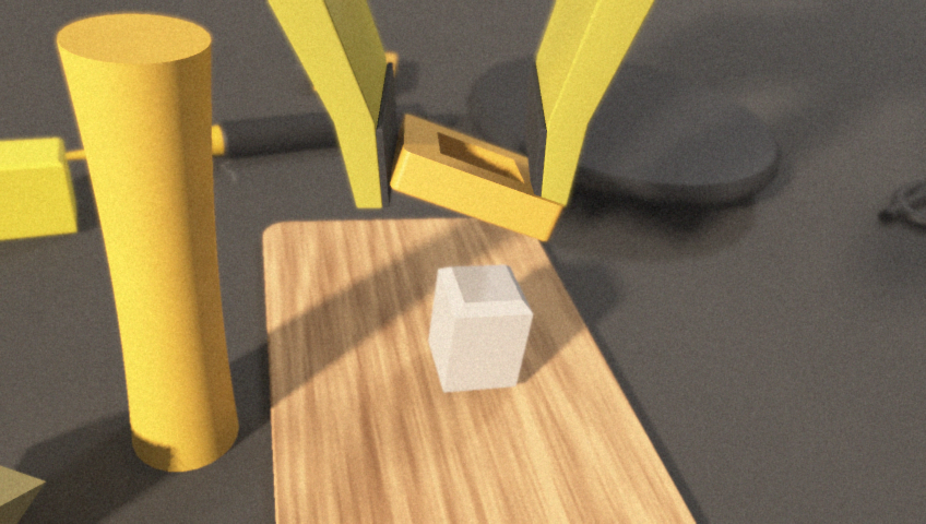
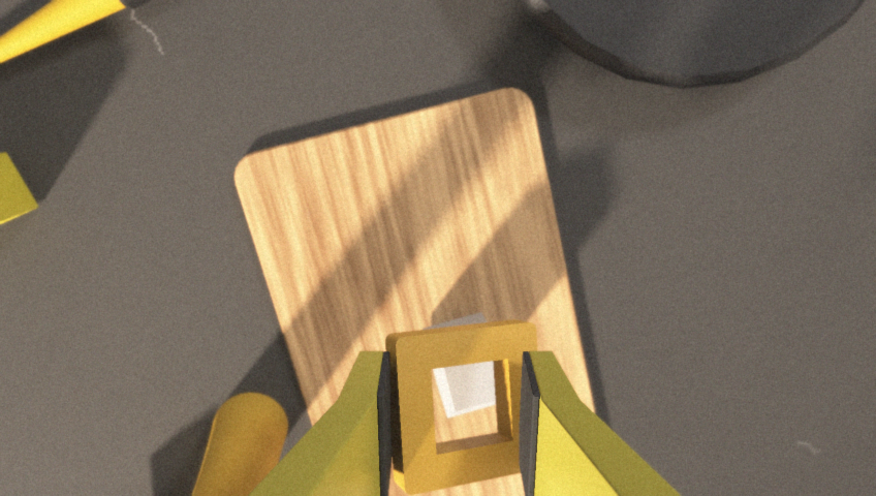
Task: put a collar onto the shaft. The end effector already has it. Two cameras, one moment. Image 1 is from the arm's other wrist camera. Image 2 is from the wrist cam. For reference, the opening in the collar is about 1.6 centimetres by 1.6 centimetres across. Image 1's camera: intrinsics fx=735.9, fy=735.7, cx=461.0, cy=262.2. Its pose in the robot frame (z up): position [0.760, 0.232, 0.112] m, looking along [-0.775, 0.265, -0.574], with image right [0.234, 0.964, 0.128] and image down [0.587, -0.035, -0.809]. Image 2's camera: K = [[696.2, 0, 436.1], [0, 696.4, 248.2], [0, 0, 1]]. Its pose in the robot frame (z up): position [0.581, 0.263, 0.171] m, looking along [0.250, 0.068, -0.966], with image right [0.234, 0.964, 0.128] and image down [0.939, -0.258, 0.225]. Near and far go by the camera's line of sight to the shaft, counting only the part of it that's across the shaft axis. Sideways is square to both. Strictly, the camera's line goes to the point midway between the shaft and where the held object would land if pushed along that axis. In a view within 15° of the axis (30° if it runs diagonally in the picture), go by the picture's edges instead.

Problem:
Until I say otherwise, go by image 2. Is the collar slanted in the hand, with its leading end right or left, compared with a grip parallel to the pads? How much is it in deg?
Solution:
Left, 21 deg

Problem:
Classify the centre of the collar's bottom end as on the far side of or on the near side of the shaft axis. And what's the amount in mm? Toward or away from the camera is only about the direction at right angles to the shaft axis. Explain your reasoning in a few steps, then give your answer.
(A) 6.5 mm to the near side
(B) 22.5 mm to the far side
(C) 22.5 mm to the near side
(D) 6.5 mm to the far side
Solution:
Image 2: leading end at [458, 398], shaft at [474, 382]
Image 1: leading end at [465, 190], shaft at [485, 283]
Let g be the gap along the axis, d the offset away from image 2's camera, and s the offset to the right in image 2
s ≈ -4.3 mm
In image 2 it looks 1.7 mm out along the axis: 0.44 g + 0.9 d + 0.03 s = 1.7
In image 1 it looks 16.3 mm out along the axis: 0.81 g - 0.52 d + 0.28 s = 16.3
Solving: g = 17.4 mm, d = -6.5 mm
Answer: A

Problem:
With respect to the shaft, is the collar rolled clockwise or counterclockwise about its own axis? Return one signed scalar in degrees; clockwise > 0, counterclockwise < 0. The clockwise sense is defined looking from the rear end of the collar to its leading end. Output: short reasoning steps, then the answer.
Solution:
Across its leading end, its midline runs from [454, 325] to [463, 471]
Matched to the shaft, that would run from [438, 329] to [478, 466]
So it's rolled about 13° clockwise
Answer: 13

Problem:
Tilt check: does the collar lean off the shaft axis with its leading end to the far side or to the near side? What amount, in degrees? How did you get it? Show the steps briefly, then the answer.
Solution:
Leading end at [458, 398]
10 mm back along its center line: [479, 409]
If it were straight, that would be at [467, 422]
The difference has a component of 5.7 px to the near side
At about 4.87 px/mm, that's 5.7 / 4.87 = 1.2 mm
Its rear end leans asin(1.2 / 10) = 7° that way, so its leading end points to the far side
Answer: Far side, 7 deg

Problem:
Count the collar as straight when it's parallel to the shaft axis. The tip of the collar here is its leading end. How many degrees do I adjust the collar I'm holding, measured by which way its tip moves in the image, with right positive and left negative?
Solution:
18°
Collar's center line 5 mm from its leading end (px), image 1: [475, 166]
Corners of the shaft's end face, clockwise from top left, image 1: [451, 266], [505, 264], [522, 299], [464, 302]
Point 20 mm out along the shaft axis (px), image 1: [502, 195]
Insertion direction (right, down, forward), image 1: [-0.13, 0.81, 0.57]
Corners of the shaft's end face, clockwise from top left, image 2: [443, 366], [492, 352], [503, 398], [455, 412]
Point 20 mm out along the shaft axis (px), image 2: [492, 424]
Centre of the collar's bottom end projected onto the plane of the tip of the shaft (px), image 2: [446, 364]
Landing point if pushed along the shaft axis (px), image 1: [454, 265]
